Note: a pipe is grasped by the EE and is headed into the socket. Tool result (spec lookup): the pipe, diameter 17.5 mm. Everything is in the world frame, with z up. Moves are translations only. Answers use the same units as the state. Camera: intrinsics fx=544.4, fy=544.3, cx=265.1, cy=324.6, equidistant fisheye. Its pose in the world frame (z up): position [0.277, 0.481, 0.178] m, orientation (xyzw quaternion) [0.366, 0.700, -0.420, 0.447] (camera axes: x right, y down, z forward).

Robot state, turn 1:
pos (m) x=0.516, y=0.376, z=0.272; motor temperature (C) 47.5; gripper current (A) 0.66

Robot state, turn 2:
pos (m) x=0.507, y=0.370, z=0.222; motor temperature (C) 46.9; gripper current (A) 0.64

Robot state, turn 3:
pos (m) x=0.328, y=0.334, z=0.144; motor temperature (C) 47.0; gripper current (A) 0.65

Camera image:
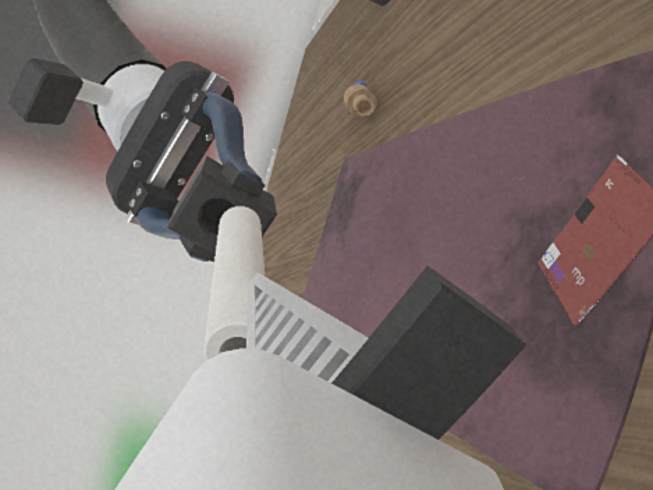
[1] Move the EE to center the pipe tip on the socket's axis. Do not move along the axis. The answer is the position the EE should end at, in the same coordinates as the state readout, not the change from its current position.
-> x=0.336, y=0.332, z=0.152
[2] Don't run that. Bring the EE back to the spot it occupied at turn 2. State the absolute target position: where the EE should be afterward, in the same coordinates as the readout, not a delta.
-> x=0.507, y=0.370, z=0.222
